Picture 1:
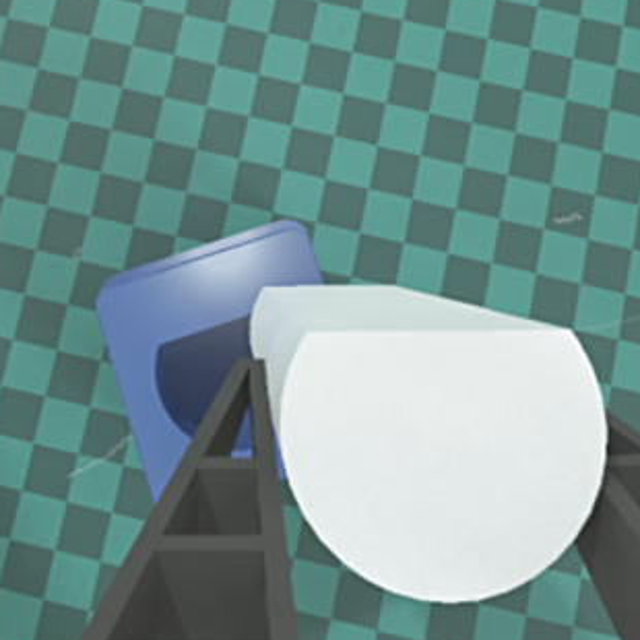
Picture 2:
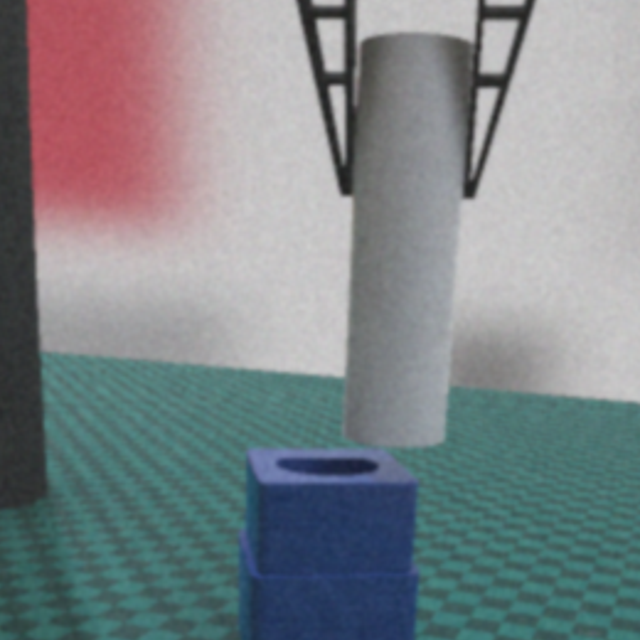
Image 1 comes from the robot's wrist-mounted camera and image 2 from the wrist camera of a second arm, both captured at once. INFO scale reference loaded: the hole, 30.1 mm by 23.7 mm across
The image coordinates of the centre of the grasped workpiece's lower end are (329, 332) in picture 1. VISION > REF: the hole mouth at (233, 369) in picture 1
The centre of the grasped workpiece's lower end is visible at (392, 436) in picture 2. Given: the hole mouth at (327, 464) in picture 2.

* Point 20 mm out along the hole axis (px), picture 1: (234, 382)

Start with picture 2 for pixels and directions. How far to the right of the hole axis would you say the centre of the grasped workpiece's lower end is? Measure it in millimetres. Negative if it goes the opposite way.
+18

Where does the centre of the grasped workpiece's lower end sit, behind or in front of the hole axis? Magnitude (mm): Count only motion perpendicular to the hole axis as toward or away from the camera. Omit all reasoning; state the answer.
6 mm behind

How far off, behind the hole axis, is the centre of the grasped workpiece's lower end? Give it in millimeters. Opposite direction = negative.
+6
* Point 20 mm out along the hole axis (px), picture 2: (330, 394)
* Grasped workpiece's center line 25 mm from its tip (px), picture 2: (398, 349)
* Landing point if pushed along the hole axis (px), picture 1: (325, 329)
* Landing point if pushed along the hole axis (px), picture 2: (391, 462)
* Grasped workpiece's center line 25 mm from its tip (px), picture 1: (345, 345)

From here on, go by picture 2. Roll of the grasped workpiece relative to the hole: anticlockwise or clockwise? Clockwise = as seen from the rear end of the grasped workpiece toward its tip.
Clockwise

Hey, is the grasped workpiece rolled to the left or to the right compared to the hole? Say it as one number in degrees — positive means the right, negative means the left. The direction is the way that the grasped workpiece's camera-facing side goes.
-18
